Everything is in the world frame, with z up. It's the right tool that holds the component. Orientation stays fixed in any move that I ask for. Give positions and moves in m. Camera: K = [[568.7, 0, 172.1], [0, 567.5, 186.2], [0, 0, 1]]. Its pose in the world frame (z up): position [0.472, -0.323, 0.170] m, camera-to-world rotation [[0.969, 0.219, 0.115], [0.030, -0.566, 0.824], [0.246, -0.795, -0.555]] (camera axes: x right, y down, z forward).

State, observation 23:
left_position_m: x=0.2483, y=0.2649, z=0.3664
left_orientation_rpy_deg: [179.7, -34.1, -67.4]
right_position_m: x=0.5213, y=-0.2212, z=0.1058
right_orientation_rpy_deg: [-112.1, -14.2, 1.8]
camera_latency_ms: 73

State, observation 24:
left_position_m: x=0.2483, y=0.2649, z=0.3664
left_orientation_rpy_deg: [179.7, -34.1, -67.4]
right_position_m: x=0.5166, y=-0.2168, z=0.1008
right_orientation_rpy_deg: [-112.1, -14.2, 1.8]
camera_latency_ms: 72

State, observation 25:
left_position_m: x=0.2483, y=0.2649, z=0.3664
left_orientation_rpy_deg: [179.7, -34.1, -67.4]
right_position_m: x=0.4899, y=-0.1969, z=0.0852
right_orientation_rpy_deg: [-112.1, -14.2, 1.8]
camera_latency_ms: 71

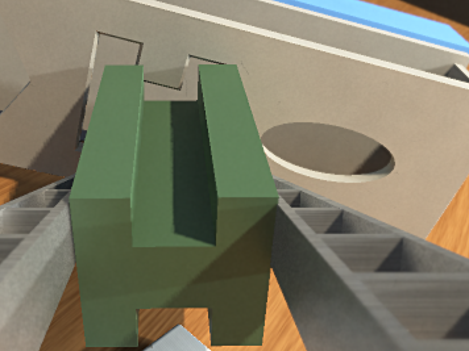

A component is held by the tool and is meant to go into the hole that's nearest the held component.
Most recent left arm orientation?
[179.7, -34.1, -67.4]
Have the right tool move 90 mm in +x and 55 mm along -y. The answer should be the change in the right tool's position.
x=0.0900, y=-0.0550, z=0.0000
